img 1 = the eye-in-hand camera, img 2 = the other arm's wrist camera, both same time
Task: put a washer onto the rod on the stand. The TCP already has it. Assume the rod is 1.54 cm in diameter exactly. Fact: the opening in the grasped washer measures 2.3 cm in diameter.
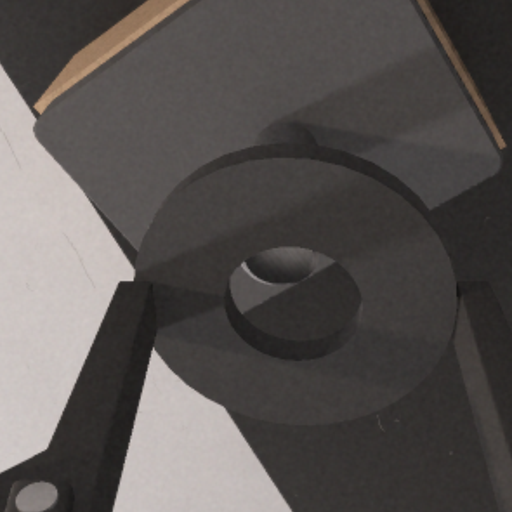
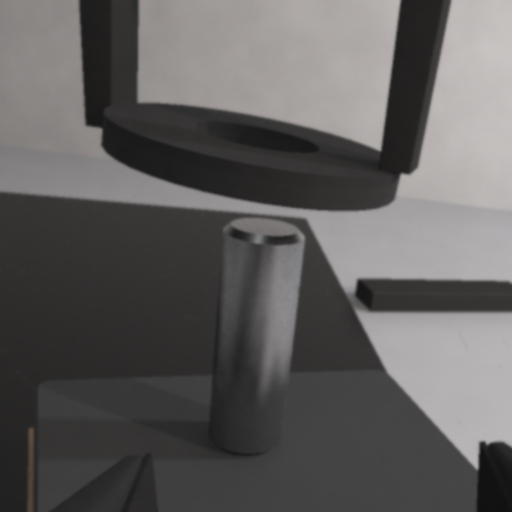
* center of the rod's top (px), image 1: (278, 255)
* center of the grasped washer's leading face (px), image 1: (296, 287)
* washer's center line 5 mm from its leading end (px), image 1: (293, 304)
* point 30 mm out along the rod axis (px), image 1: (271, 358)
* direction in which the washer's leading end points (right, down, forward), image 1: [0.09, -0.56, 0.82]
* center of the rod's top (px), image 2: (264, 226)
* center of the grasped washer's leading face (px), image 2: (252, 167)
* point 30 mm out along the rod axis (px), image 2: (281, 58)
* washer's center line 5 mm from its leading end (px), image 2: (257, 140)
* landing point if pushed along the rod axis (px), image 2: (247, 223)
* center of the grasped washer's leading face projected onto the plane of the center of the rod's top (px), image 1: (297, 255)

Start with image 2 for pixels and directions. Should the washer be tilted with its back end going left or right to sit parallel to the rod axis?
left

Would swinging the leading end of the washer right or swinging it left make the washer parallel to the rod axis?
right

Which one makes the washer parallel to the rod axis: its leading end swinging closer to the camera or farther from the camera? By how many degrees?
1 degree closer

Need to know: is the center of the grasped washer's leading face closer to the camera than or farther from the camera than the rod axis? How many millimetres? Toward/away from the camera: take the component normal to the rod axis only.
1.1 mm farther

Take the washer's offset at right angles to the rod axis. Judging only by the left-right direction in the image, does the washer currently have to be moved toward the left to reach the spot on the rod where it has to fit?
No

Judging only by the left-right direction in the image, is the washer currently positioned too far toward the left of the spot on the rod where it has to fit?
Yes
